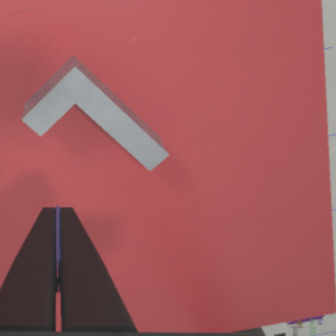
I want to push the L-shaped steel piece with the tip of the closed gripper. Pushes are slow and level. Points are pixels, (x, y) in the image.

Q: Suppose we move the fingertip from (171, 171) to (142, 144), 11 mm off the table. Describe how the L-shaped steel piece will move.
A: It slides along with almost no turn.
